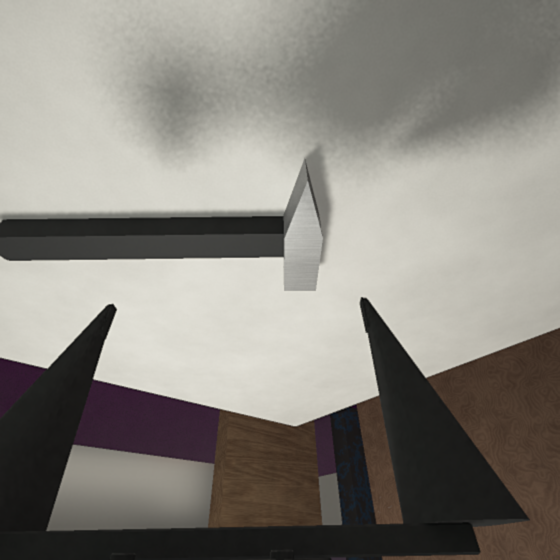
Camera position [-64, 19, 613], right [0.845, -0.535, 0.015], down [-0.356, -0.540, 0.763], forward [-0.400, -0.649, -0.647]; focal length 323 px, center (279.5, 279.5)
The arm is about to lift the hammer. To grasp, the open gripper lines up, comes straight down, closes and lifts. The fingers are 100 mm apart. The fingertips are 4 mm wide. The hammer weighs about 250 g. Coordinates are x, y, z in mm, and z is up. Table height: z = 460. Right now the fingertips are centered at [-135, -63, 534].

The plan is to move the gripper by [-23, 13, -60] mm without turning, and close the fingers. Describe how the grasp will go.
A finger hits the hammer on the way in.
